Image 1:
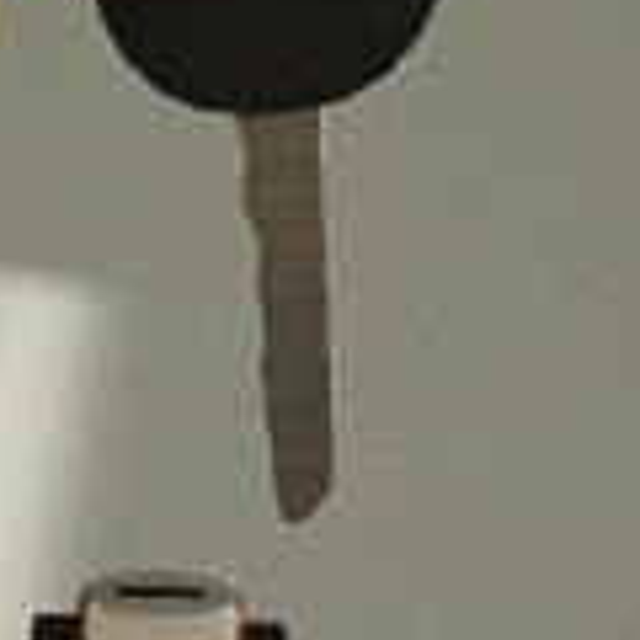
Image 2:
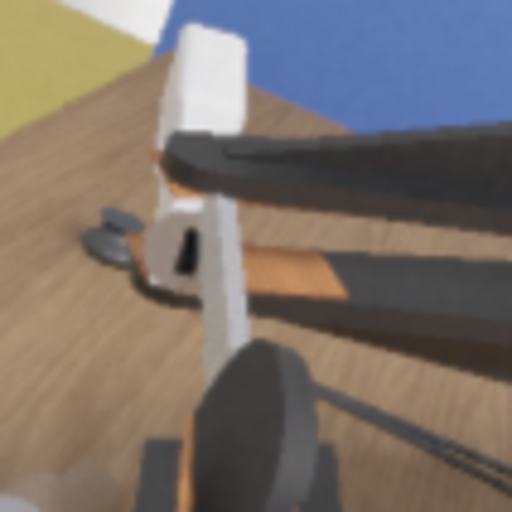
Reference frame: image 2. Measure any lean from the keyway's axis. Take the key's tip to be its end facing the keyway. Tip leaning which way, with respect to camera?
Toward the camera.
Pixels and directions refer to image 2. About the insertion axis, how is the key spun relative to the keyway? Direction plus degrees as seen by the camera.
CW 11°
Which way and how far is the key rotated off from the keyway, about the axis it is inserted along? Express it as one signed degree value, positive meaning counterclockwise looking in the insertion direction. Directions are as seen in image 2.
-11°
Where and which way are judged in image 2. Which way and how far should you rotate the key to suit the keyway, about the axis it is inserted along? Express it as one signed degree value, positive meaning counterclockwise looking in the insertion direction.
+11°
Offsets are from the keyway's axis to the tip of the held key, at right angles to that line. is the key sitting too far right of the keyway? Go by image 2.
yes
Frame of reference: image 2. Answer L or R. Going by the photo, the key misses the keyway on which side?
R
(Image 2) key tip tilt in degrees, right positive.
-4
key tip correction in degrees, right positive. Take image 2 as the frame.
4
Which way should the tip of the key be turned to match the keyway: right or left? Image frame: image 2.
Right
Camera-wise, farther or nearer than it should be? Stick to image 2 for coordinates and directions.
Nearer
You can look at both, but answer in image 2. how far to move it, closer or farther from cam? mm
farther, 11.0 mm
